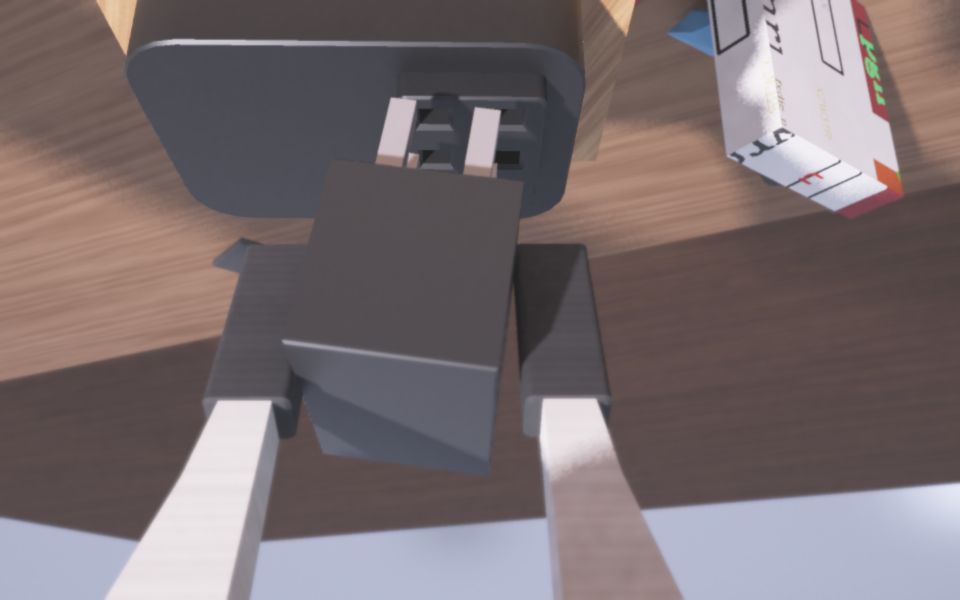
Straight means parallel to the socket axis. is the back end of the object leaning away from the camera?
no

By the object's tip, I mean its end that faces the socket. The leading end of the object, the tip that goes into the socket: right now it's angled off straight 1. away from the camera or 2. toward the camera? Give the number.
1

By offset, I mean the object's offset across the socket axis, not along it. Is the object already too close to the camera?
Yes

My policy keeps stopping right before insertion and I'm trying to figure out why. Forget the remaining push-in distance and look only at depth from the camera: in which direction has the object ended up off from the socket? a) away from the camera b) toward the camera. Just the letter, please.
b

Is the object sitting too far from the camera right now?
No

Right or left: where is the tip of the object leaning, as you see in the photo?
right

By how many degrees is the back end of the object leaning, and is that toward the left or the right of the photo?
7.8°, toward the left.

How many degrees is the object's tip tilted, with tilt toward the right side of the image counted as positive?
7.8°

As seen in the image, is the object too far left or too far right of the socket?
Too far left

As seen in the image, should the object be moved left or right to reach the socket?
Right

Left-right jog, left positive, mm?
-4.0 mm
